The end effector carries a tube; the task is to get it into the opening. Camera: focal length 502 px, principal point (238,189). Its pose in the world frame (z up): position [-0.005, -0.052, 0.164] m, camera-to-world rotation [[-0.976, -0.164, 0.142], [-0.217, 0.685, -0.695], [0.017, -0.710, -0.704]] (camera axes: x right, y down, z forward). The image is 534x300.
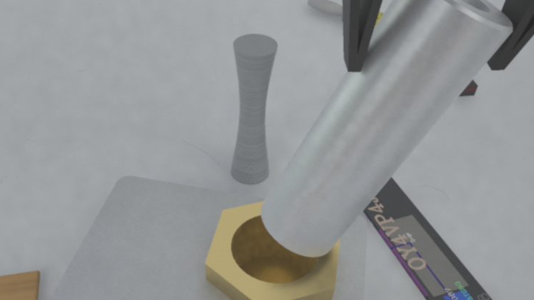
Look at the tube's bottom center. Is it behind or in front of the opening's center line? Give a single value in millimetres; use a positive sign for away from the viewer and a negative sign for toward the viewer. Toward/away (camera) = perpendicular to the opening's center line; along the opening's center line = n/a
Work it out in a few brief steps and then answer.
Bottom at (297,224), opening at (275,246)
Gap along the axis ≈ 7.1 mm
Pushed straight in, it lands at (295,238)
Its miss has a component of 10.9 px away from the viewer
Scale that way ≈ 2.34 px/mm
Offset = 10.9 / 2.34 = 4.7 mm
Final answer: 4.7
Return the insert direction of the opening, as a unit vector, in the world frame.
[0.00, 0.00, -1.00]
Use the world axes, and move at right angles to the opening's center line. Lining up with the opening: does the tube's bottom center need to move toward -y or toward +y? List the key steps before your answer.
Move to the right ≈ -6.3 mm, along [-1.00, -0.05, 0.00]
Move away from the viewer ≈ -4.7 mm, along [0.05, -1.00, 0.00]
y: -6.3 × -0.05 + -4.7 × -1.0 = 5.0 mm
Final answer: +y
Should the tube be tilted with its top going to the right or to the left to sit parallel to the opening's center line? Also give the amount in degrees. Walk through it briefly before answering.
Bottom at (297,224)
50 mm back along its center line: (387,101)
If it were straight, that would be at (317,93)
The difference has a component of 72.8 px to the right
At about 3.95 px/mm, that's 72.8 / 3.95 = 18.4 mm
Its top leans asin(18.4 / 50) = 22° that way, so its bottom points to the left
Final answer: 22° left
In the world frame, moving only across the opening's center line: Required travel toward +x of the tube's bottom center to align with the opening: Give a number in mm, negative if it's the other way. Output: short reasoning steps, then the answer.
Move to the right ≈ -6.3 mm, along [-1.00, -0.05, 0.00]
Move away from the viewer ≈ -4.7 mm, along [0.05, -1.00, 0.00]
x: -6.3 × -1.0 + -4.7 × 0.05 = 6.1 mm
Final answer: 6.1
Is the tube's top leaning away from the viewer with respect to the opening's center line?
yes
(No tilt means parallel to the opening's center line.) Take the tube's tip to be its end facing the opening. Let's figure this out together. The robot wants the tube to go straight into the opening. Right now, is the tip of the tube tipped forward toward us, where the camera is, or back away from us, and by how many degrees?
Forward toward us, 7 degrees.
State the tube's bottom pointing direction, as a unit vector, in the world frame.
[0.36, 0.13, -0.92]
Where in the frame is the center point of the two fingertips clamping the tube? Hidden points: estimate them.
(423,64)
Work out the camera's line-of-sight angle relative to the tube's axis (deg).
53
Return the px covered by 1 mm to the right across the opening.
3.1
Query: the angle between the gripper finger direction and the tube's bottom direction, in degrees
23
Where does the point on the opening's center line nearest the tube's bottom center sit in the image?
(276,232)
